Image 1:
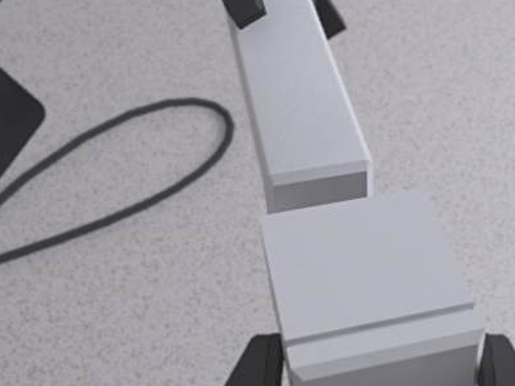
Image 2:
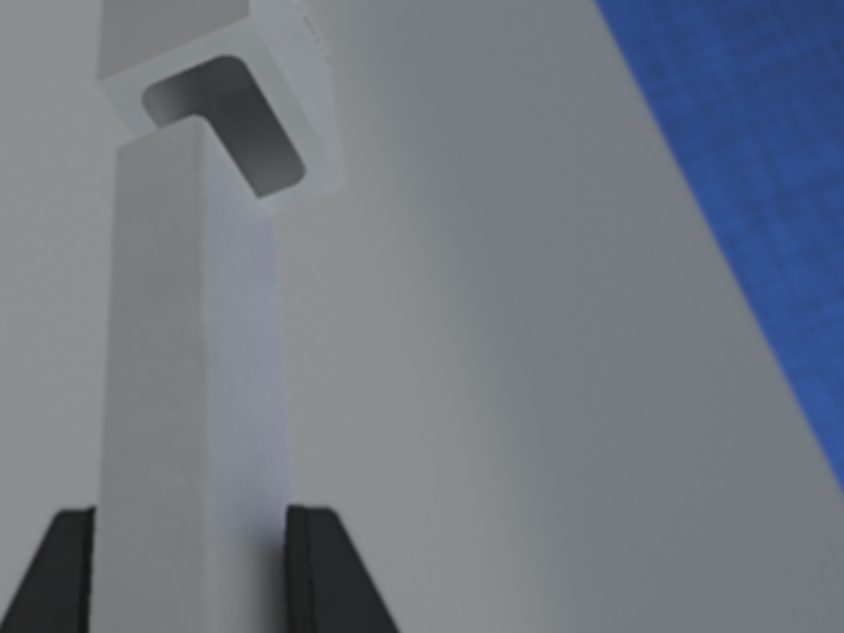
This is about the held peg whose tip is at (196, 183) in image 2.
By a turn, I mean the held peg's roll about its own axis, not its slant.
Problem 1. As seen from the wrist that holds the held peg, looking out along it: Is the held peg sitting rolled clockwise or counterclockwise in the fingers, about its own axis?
counterclockwise
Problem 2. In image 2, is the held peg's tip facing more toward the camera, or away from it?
away
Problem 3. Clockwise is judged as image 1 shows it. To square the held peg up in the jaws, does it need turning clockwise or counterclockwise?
counterclockwise
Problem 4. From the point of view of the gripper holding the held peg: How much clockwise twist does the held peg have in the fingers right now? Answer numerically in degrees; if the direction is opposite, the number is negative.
-27
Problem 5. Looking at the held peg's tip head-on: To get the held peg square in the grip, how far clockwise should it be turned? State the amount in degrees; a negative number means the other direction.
-27
